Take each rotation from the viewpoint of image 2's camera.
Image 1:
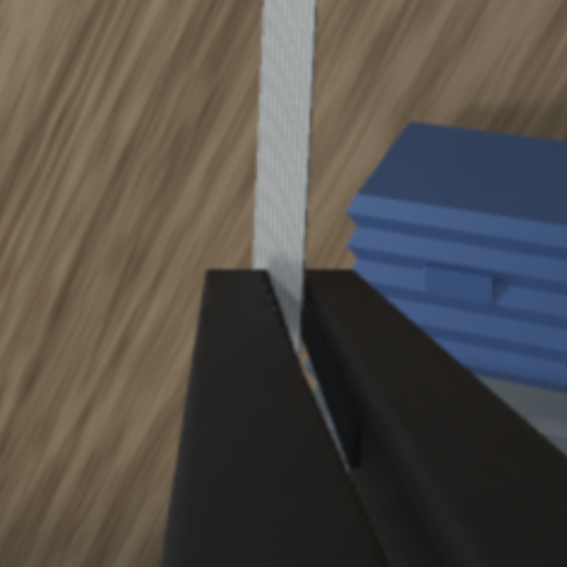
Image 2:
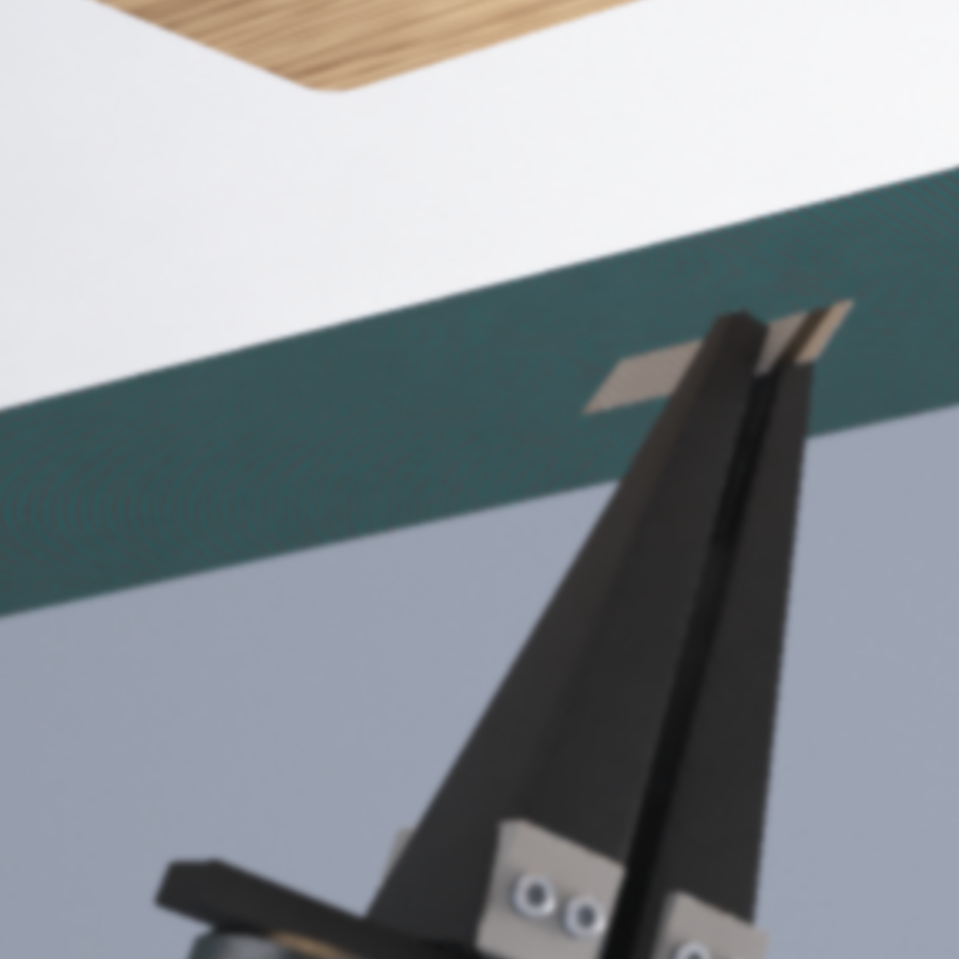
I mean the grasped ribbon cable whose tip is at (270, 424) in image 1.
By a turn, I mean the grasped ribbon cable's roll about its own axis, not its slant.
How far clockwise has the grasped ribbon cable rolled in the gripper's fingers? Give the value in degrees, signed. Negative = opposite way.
16
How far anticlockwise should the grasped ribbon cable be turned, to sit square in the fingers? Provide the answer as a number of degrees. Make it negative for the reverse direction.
16
